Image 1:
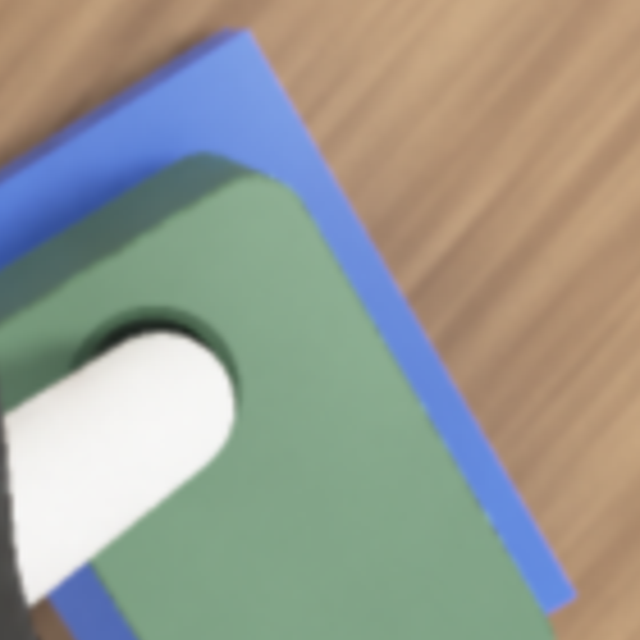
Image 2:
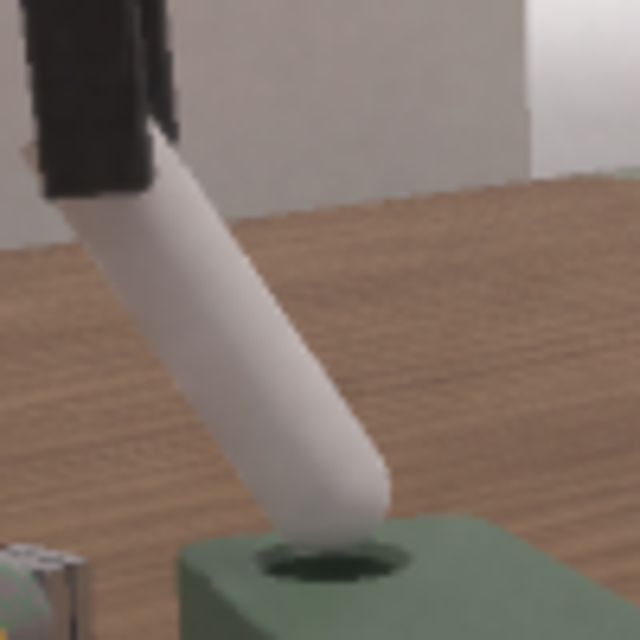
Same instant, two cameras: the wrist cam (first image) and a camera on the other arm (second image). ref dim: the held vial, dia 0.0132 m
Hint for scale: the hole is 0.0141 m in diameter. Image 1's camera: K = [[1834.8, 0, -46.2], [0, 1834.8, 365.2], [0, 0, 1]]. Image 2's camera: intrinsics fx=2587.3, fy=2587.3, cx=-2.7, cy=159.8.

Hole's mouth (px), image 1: (152, 392)
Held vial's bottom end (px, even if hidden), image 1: (187, 387)
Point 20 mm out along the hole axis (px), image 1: (185, 441)
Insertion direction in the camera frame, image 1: [-0.04, -0.19, 0.98]
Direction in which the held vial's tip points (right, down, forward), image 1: [0.49, -0.26, 0.83]
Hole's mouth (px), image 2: (330, 559)
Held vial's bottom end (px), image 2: (360, 541)
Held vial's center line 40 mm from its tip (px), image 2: (142, 219)
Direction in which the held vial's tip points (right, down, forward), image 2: [0.56, 0.83, 0.00]
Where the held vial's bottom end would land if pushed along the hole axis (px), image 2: (361, 558)
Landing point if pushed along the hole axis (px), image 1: (184, 383)
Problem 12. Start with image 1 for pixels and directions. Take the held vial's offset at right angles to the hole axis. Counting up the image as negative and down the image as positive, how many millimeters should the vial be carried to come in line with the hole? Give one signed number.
+0.9 mm
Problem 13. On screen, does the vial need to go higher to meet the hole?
No
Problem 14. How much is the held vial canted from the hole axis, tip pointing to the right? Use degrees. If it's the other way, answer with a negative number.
31.3
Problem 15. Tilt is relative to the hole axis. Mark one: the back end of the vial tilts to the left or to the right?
left
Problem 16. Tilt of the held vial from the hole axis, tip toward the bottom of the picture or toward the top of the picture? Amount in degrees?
Up, 5.5°
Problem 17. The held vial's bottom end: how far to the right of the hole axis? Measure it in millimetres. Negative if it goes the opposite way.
3.0
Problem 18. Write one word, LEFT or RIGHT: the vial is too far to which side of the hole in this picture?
RIGHT
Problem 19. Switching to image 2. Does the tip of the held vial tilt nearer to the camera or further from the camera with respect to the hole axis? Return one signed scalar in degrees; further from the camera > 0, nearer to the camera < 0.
-1.4
